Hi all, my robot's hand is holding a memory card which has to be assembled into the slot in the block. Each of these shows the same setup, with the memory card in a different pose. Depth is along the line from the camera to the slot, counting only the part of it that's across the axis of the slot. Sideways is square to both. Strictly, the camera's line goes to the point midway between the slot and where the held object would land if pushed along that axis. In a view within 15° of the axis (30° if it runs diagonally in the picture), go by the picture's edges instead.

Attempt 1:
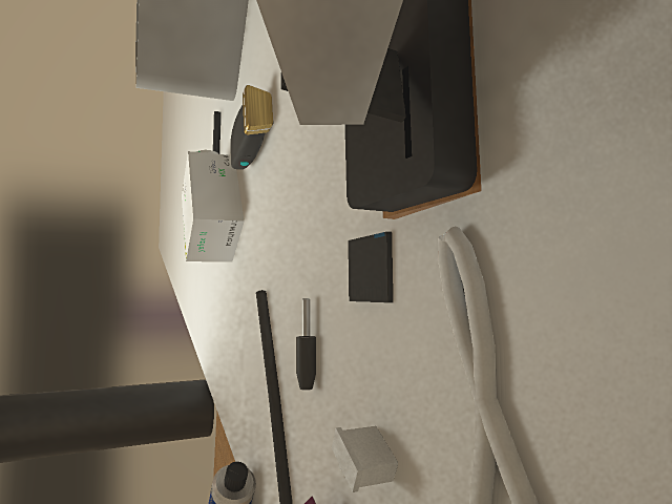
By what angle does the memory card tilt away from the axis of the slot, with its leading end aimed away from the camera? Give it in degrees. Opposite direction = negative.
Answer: -11

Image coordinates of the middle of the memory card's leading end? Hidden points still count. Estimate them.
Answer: (400, 85)

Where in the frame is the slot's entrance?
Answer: (406, 112)

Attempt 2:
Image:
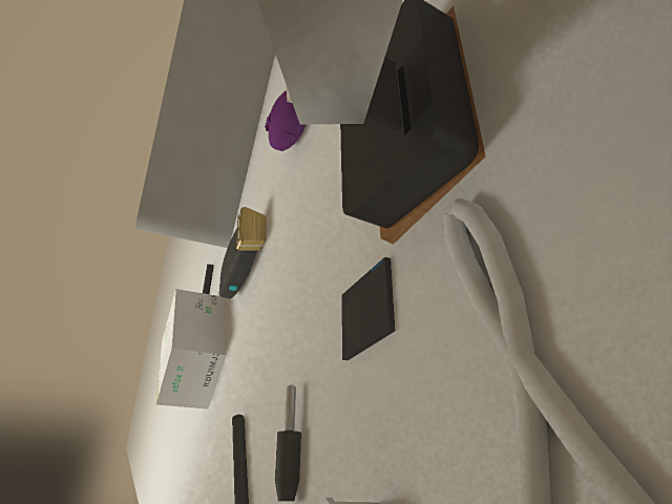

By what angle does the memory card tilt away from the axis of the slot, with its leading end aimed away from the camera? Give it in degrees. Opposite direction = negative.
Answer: 0

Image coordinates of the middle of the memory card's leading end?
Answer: (397, 95)

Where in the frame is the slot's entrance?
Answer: (403, 98)
